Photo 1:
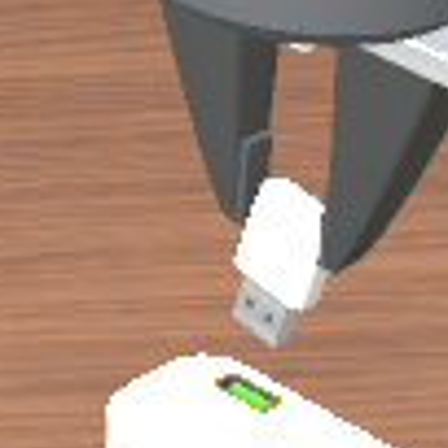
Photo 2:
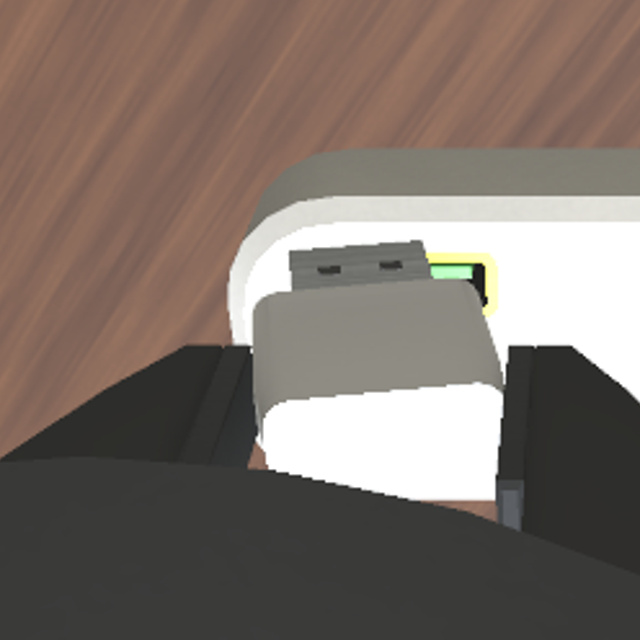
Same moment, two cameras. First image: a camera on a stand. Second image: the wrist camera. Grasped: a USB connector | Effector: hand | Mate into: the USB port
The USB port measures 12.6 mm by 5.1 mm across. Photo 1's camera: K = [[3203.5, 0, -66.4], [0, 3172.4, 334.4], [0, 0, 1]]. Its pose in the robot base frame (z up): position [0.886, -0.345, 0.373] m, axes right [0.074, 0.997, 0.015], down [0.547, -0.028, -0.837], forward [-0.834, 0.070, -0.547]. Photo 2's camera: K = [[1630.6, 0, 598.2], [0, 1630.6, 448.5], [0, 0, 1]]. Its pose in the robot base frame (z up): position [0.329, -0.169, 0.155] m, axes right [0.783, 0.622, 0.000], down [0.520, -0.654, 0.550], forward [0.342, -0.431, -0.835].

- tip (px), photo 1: [259, 329]
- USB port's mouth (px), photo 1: [248, 392]
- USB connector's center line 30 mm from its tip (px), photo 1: [299, 212]
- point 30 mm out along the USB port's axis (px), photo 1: [258, 266]
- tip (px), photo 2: [357, 267]
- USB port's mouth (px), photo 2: [422, 285]
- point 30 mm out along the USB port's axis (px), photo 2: [388, 455]
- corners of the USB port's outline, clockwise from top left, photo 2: [355, 261], [485, 261], [487, 308], [359, 308]
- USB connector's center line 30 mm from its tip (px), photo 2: [385, 421]
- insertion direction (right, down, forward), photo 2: [0.00, -0.55, 0.84]
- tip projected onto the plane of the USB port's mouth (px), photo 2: [370, 218]
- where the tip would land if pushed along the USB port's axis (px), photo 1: [255, 370]
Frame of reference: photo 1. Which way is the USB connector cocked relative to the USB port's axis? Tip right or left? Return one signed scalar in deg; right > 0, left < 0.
-11
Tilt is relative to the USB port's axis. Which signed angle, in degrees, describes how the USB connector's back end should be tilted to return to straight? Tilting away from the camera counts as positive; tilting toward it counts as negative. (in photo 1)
+4°
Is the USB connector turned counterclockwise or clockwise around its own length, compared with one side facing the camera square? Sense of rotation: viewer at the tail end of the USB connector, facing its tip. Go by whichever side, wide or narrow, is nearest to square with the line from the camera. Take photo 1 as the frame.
clockwise
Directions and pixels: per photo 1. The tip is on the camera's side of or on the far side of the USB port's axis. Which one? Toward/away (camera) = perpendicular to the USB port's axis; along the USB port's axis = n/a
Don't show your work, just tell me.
far side
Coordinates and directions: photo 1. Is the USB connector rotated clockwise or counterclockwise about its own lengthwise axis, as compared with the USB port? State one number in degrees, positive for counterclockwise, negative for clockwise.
0
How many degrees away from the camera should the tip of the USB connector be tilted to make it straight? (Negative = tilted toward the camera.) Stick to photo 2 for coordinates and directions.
-7°
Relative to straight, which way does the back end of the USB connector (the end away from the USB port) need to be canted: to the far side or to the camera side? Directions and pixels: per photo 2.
Far side
